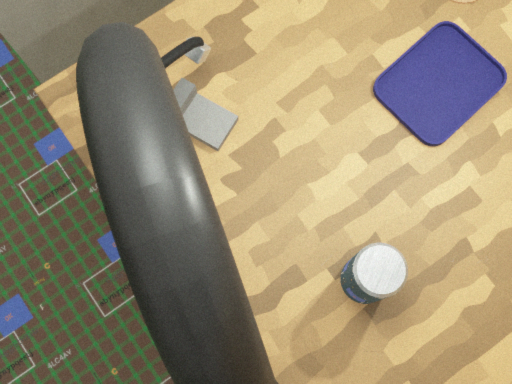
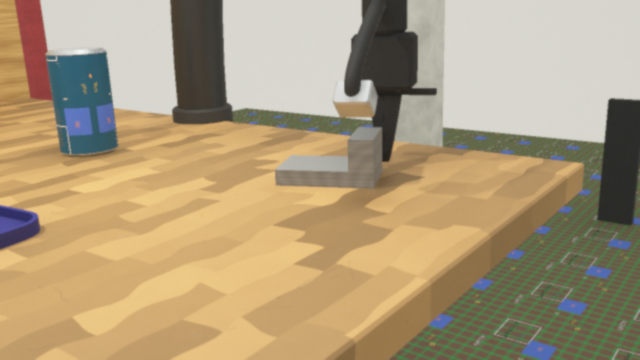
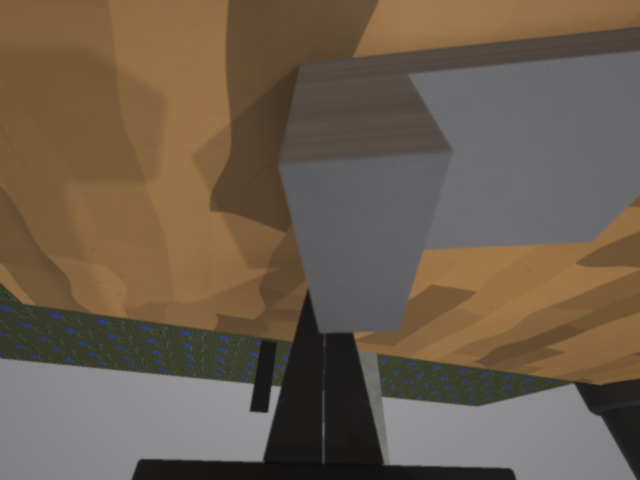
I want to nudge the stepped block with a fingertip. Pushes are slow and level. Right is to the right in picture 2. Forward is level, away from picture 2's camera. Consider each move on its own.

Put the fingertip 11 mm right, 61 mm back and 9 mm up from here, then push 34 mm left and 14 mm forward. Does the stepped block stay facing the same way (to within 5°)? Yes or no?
Yes

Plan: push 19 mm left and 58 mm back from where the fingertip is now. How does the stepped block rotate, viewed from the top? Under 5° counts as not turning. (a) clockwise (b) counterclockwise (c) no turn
a

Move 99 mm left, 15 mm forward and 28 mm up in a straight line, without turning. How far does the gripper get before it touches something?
All the way

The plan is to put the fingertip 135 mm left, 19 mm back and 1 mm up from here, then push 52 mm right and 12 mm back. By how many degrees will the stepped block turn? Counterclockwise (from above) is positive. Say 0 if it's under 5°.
0

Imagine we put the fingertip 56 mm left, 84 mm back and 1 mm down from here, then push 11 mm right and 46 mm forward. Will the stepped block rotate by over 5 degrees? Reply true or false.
false

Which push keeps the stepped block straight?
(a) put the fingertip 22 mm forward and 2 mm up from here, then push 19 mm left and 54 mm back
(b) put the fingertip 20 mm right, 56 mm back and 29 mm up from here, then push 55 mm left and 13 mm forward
(b)

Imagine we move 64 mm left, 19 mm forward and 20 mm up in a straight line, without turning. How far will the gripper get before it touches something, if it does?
All the way

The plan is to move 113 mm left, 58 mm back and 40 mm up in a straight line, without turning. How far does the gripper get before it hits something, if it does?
About 24 mm

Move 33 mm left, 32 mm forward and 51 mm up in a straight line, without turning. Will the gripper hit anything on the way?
No

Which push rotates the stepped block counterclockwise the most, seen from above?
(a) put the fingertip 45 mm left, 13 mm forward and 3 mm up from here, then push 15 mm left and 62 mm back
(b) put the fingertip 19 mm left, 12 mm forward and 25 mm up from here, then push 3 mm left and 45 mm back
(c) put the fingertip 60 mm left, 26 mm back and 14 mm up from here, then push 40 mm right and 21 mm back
(a)
